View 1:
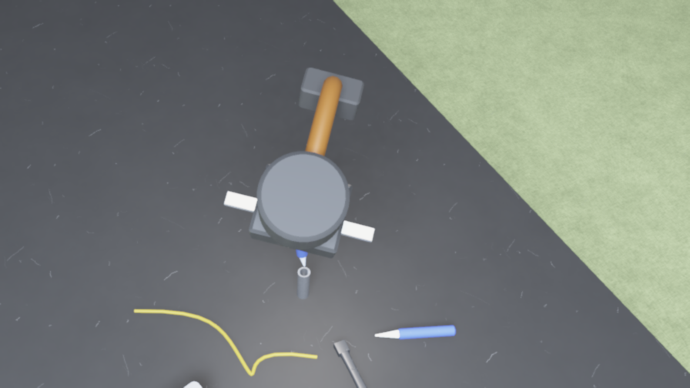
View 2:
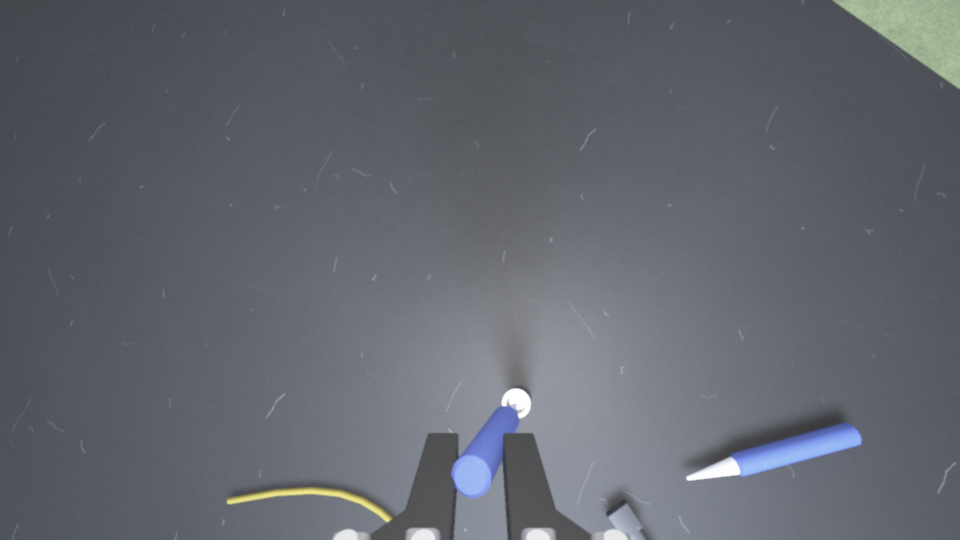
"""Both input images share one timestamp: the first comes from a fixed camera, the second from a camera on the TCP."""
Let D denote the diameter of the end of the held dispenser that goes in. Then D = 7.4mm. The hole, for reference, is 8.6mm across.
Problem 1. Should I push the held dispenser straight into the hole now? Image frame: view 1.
Not yet. Tilt the held dispenser's back end 7° right and 7° away from the camera, pivoting on its leading end. Then slide it straight in.

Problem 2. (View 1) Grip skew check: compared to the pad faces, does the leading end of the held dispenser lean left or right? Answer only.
right
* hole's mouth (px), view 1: [304, 272]
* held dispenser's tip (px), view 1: [304, 265]
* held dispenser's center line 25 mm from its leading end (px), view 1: [301, 252]
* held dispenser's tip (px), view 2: [515, 404]
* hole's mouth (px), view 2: [516, 403]
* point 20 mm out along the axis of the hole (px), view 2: [513, 407]
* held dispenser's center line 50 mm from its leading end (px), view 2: [490, 444]
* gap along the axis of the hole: 9.4 mm
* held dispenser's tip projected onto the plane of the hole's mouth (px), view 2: [516, 402]
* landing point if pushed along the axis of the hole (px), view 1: [304, 271]

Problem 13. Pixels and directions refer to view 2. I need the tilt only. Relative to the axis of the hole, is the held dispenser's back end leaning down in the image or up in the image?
down

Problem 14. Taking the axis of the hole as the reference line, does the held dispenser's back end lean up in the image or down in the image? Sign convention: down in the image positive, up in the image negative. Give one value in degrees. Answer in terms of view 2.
8
